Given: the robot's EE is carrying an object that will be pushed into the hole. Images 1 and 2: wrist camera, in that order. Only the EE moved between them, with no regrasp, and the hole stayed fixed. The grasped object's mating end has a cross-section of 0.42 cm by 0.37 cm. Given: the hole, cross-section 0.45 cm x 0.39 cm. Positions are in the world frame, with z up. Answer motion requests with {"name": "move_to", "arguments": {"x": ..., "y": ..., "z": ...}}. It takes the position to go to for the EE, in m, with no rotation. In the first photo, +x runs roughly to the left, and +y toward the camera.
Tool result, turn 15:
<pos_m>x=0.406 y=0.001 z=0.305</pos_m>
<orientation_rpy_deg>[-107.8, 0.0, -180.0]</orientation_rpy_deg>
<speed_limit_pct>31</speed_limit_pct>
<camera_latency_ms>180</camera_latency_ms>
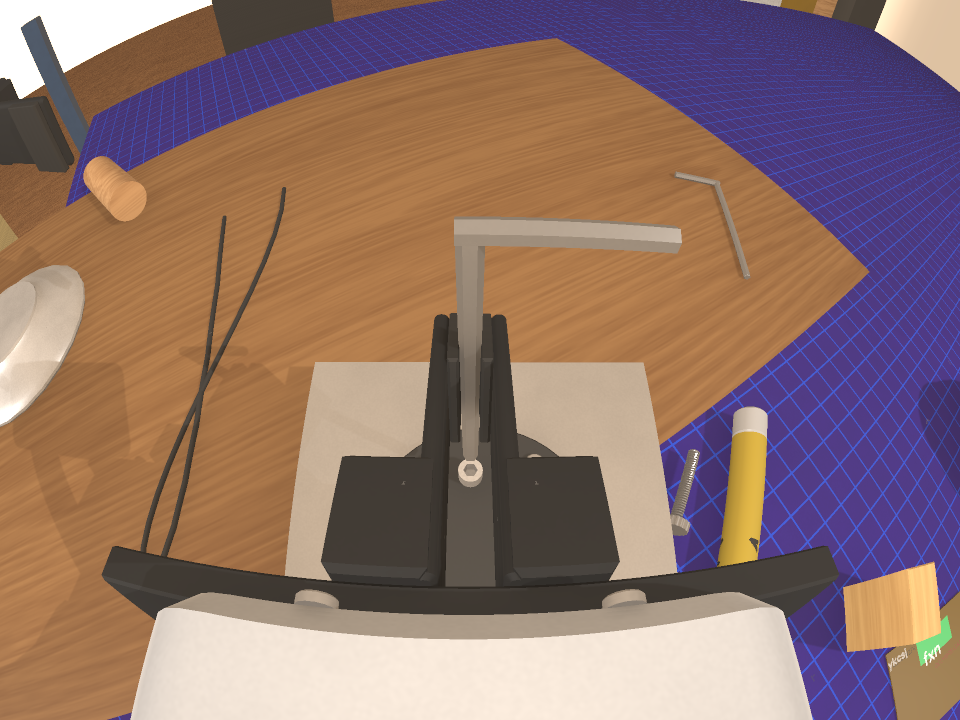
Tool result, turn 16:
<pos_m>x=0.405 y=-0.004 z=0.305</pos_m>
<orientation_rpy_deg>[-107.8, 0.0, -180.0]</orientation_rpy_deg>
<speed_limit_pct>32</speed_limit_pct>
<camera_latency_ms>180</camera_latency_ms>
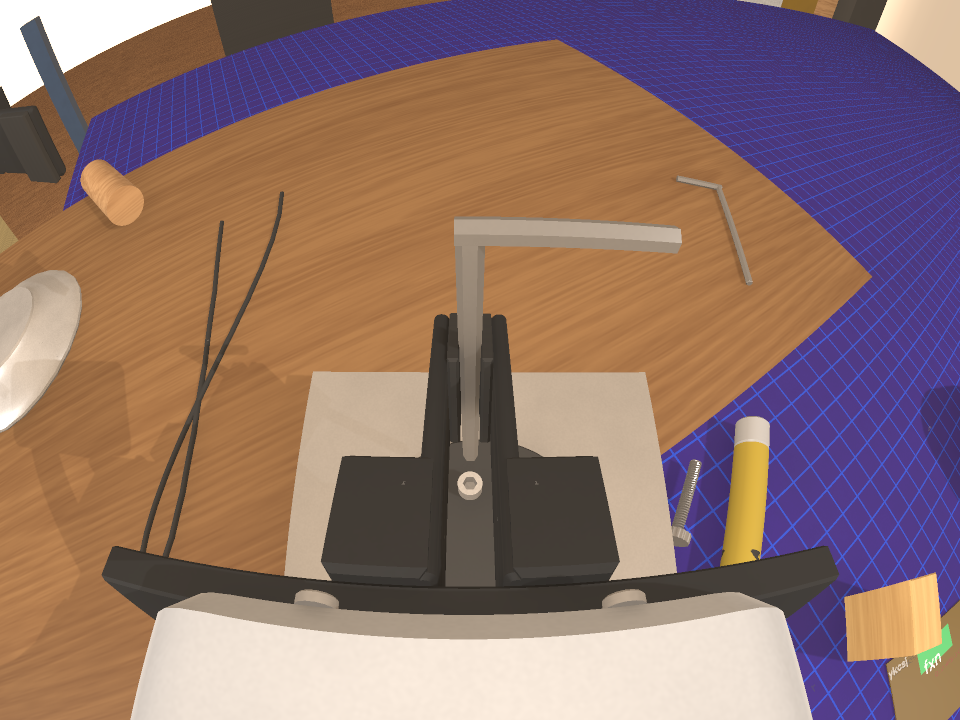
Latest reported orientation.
[-107.8, 0.0, -180.0]
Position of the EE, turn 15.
x=0.406 y=0.001 z=0.305
